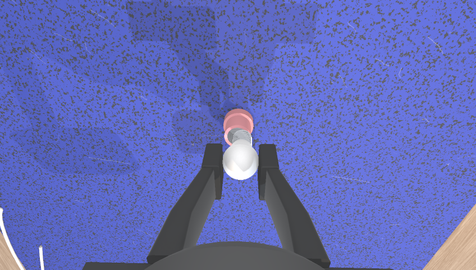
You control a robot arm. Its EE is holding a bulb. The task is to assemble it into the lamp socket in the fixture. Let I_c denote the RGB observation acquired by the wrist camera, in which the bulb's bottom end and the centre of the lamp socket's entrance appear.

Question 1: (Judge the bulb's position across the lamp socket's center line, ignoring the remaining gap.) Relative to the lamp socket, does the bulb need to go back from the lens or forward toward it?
Back from the lens, 1 mm.
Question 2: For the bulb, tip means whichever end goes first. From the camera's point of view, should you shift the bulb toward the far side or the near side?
The far side
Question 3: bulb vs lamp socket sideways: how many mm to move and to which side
4 mm, left
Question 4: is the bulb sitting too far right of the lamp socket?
yes
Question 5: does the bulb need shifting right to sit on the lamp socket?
no
